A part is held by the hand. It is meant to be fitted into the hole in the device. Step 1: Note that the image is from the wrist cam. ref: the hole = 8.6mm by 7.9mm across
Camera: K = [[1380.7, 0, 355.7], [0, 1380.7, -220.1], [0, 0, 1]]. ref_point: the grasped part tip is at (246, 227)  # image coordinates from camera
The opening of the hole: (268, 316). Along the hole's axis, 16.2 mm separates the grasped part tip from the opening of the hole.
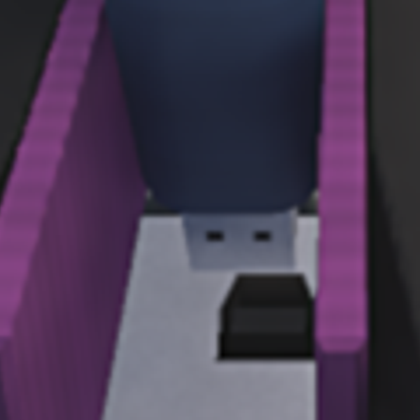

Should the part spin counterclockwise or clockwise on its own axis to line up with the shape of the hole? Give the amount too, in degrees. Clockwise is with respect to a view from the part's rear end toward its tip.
0.1 degrees counterclockwise
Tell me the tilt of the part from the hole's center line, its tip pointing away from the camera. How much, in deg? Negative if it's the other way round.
0.0
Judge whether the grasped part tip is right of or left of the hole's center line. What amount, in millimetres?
1.0 mm left
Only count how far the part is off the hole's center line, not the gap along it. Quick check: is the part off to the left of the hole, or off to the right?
It's off to the left.
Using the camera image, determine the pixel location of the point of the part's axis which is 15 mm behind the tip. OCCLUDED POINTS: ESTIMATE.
(234, 124)
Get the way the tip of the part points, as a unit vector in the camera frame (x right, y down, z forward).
[0.00, 0.71, 0.70]
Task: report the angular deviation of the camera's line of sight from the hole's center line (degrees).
24.5
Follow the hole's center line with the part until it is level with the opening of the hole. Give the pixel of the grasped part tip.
(256, 318)
